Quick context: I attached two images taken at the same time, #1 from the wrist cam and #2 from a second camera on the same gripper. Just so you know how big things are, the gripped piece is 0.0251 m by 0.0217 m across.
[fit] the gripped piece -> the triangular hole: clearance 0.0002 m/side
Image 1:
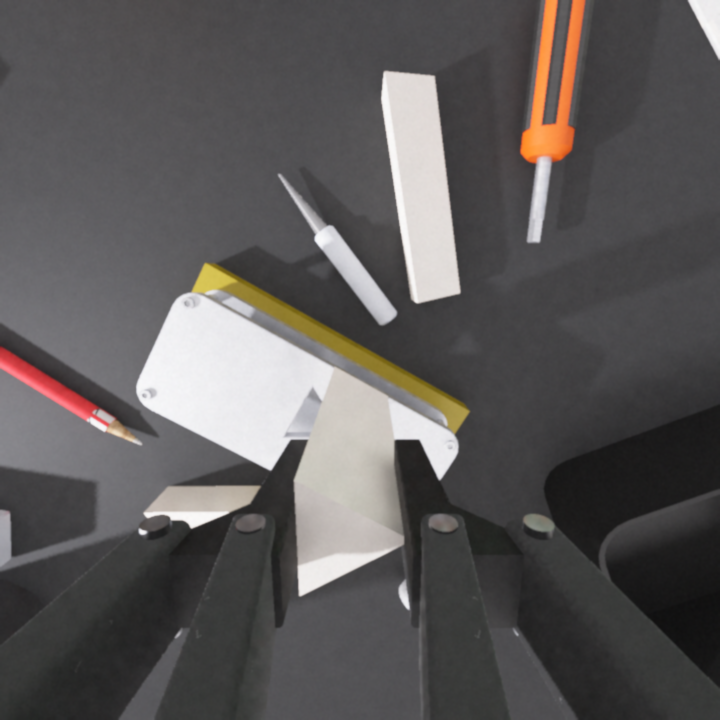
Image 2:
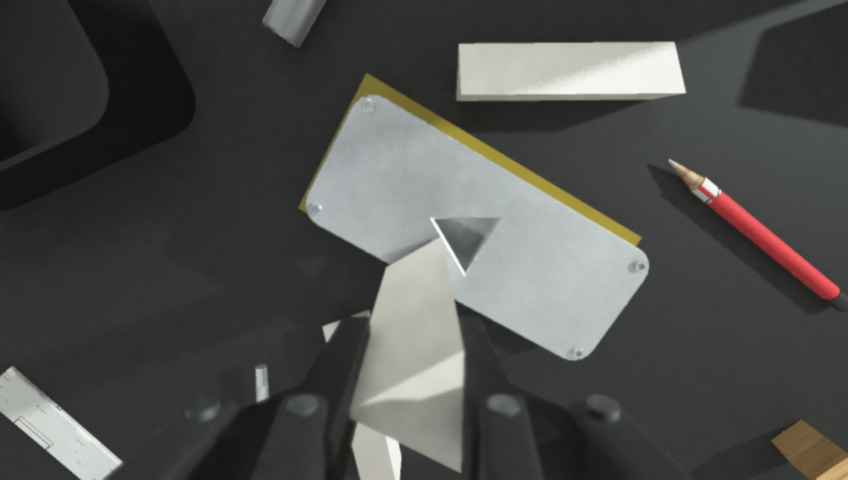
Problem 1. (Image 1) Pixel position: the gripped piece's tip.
(352, 396)
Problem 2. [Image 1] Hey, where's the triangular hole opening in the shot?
(313, 420)
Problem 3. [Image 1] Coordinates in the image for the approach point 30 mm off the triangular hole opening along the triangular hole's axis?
(302, 451)
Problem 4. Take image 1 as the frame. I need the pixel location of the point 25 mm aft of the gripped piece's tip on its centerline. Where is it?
(350, 417)
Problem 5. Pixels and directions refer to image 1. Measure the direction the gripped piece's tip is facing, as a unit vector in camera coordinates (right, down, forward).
[0.00, -0.23, 0.97]
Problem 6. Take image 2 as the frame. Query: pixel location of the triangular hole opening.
(465, 237)
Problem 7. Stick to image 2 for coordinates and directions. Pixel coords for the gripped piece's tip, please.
(423, 267)
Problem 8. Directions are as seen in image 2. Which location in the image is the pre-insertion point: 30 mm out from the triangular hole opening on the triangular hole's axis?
(474, 258)
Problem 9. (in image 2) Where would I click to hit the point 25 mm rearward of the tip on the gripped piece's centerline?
(423, 289)
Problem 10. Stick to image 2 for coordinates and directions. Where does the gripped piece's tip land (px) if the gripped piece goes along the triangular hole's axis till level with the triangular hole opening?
(423, 265)
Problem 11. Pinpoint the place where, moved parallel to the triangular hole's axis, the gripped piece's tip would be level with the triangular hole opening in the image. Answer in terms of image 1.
(352, 394)
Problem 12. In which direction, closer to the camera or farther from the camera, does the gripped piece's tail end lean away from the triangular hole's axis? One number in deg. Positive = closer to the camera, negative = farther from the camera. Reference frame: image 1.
0
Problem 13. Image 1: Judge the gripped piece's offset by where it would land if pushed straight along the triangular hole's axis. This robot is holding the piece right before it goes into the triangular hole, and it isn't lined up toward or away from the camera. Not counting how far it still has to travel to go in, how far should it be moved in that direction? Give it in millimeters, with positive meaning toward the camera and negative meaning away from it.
-15.4 mm
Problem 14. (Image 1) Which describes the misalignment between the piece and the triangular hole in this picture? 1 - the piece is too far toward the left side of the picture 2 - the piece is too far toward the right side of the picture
2
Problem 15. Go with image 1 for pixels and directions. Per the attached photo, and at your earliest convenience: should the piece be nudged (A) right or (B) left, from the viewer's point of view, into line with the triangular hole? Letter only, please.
B
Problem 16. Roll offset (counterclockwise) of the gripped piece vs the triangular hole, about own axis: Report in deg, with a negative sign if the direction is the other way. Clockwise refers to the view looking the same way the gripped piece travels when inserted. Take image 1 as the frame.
30
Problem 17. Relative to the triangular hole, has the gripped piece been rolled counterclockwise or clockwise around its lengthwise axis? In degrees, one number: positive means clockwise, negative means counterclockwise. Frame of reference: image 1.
-30
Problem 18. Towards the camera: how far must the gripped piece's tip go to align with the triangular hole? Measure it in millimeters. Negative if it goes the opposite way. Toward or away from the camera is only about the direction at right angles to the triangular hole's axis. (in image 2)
8.1
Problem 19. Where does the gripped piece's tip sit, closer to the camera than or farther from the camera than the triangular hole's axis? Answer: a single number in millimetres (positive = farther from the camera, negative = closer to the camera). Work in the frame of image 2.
8.1
